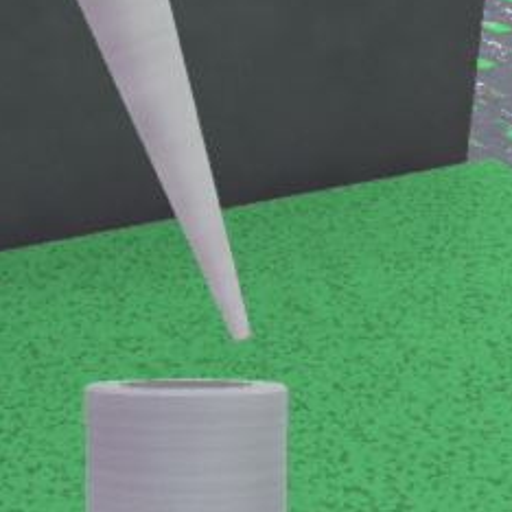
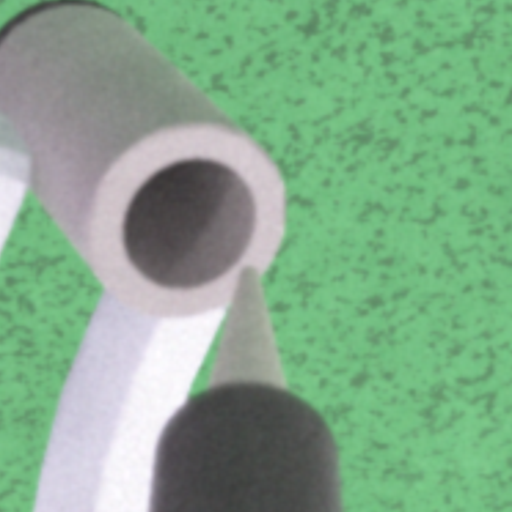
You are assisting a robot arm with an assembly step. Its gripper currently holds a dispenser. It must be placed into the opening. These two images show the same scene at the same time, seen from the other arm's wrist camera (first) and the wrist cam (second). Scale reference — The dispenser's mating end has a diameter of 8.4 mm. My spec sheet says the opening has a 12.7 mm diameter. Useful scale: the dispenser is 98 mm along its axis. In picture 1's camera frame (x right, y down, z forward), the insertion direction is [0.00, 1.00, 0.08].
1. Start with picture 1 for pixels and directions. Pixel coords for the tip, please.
(242, 337)
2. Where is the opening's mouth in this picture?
(185, 384)
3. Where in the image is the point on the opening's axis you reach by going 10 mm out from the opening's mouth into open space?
(185, 276)
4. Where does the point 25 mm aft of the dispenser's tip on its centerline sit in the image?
(149, 71)
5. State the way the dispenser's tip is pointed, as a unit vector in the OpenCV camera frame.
[0.33, 0.92, 0.20]
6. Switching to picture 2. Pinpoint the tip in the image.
(249, 273)
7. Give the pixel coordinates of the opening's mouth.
(189, 224)
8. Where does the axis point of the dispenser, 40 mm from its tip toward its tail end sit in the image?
(245, 480)
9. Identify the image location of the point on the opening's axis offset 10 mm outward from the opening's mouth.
(227, 266)
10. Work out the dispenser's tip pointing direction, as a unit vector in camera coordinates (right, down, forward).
[0.00, -0.42, 0.91]
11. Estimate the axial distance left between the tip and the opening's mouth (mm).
4.4 mm
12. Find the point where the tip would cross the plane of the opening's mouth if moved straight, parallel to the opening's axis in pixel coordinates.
(232, 255)
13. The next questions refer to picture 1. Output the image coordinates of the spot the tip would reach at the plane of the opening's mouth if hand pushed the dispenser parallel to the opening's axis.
(242, 385)
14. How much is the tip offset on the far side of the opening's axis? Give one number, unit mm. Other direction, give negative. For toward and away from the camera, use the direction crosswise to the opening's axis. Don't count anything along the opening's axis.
-1.5
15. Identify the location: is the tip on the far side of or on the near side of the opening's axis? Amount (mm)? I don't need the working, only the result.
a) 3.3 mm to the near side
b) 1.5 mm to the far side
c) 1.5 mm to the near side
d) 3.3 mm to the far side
c
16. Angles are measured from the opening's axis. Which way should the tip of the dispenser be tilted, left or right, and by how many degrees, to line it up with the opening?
Left, 19.4 degrees
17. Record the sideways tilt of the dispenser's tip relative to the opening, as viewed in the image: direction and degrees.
Right, 19.4°
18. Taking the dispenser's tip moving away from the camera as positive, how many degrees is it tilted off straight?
7.8°
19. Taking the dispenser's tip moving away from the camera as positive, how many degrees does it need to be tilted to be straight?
-7.8°
